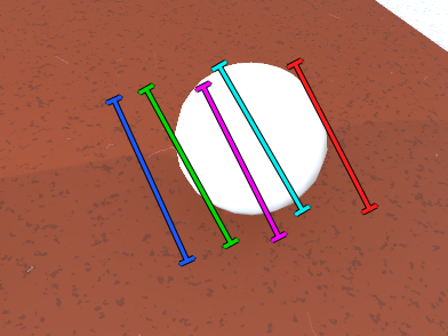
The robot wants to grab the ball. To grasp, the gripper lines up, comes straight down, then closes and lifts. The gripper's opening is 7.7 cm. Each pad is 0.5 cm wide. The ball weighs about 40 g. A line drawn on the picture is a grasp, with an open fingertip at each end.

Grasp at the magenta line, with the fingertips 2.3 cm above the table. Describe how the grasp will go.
It's held firmly, and lifts cleanly.
